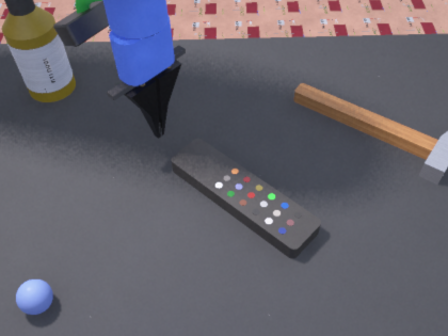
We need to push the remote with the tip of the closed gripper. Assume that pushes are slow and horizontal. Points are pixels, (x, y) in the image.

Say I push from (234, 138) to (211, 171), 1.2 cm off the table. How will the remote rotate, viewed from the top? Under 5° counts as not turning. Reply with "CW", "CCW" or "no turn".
CCW
